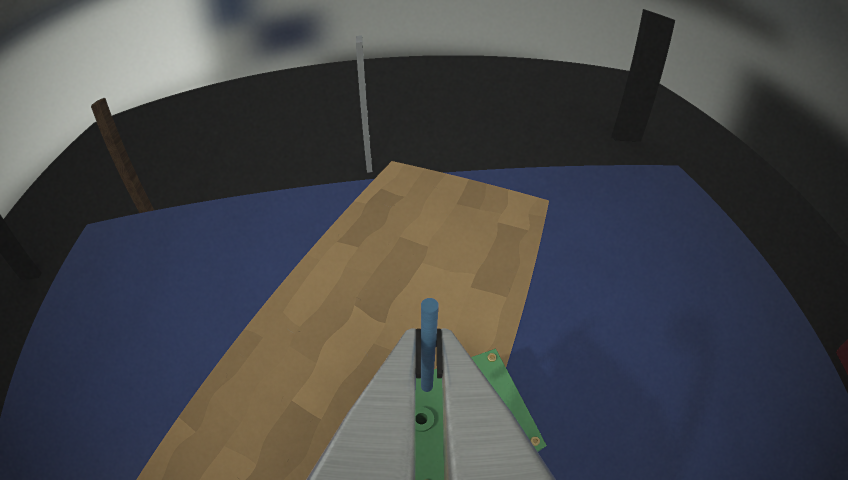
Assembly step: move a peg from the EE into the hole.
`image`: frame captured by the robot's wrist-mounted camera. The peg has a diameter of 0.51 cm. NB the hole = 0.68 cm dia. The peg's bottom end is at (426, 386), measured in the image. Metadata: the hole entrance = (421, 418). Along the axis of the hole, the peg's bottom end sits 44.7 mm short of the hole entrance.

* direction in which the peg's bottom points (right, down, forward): [-0.01, 0.72, 0.70]
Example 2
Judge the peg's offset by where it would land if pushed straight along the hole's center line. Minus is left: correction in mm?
-2.3 mm
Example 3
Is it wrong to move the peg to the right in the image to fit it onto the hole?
Yes
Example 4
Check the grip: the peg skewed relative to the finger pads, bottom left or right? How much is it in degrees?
0°
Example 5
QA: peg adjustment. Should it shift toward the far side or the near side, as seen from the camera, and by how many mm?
Near side, 1.8 mm
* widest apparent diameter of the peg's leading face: 12 px
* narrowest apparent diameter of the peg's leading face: 10 px
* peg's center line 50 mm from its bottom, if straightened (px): (429, 327)
